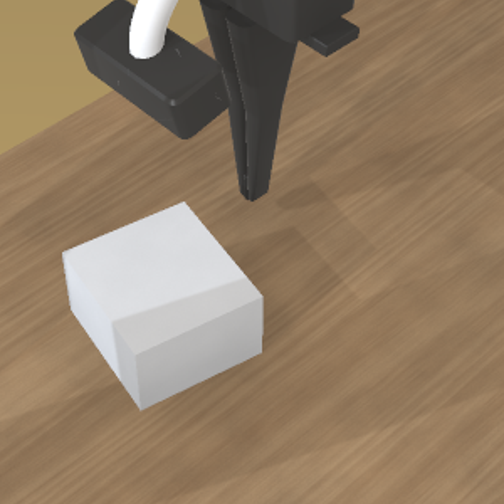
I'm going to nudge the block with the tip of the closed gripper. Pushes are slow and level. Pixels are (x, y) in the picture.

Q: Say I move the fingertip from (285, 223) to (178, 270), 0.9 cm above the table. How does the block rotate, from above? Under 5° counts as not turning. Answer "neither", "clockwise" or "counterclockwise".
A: counterclockwise
